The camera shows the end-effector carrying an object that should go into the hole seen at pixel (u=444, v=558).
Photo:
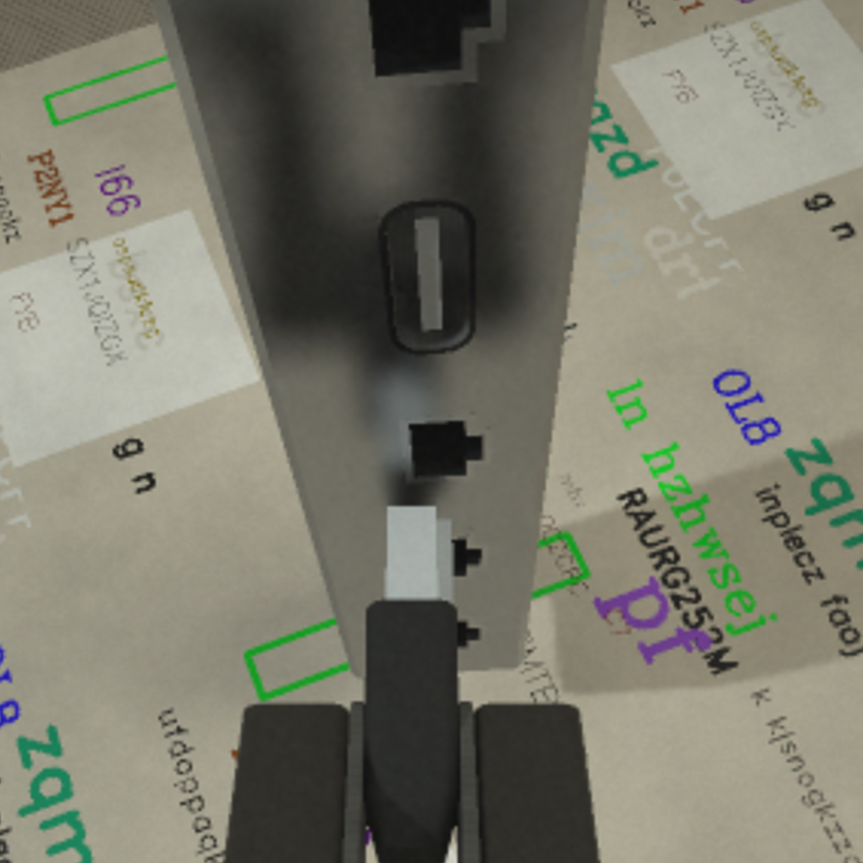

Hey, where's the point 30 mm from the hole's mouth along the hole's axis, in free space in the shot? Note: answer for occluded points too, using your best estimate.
(455, 742)
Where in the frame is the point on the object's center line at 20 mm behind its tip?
(411, 659)
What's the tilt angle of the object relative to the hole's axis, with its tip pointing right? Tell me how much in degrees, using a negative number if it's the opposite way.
2
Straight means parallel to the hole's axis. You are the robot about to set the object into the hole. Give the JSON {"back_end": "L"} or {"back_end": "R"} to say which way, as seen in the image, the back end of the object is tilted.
{"back_end": "L"}
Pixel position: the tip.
(411, 527)
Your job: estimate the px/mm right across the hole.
6.4
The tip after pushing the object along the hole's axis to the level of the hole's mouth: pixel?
(410, 507)
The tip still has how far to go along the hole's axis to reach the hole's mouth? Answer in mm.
3.2 mm
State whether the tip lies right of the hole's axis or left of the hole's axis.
Left
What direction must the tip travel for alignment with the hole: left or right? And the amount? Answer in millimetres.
4.6 mm right
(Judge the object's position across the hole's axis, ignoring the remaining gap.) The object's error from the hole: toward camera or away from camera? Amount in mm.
Toward camera, 15.7 mm.
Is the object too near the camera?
Yes
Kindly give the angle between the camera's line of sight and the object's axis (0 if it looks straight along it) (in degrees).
60
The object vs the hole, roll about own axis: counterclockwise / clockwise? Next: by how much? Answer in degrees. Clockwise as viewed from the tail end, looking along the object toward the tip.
3° clockwise
